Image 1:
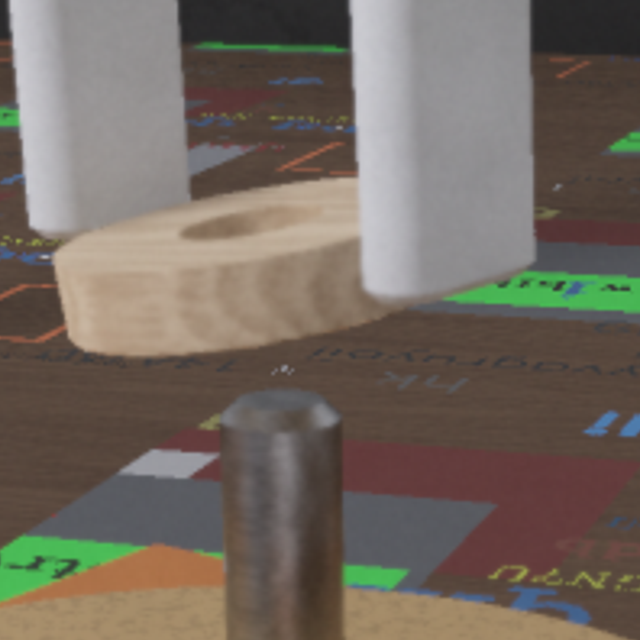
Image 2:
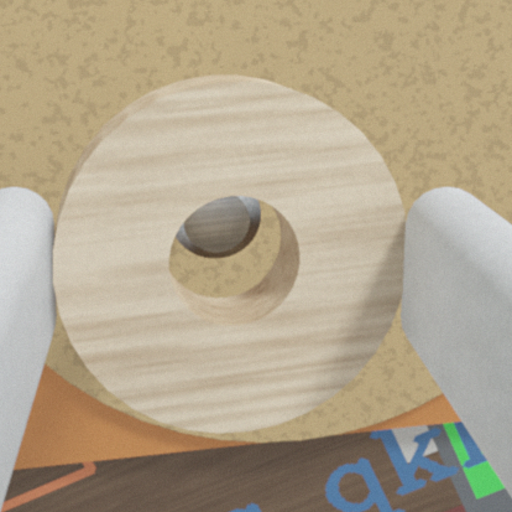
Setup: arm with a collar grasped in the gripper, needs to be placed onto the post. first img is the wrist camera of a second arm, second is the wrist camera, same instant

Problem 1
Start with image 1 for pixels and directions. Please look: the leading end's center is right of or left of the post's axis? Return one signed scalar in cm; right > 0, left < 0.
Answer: -0.1
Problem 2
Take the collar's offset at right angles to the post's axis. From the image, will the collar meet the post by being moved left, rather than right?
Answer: No
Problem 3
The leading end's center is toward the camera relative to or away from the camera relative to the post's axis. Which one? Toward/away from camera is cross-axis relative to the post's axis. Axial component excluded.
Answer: toward
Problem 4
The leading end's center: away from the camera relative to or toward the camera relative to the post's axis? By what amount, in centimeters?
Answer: 0.2 cm toward
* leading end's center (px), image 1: (265, 302)
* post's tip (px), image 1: (280, 399)
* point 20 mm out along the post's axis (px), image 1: (276, 226)
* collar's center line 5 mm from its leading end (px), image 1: (257, 258)
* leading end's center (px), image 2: (221, 239)
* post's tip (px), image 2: (216, 221)
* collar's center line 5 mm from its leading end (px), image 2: (228, 250)
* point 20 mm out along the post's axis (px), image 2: (227, 281)
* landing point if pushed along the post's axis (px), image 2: (215, 207)
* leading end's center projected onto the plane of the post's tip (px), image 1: (268, 403)
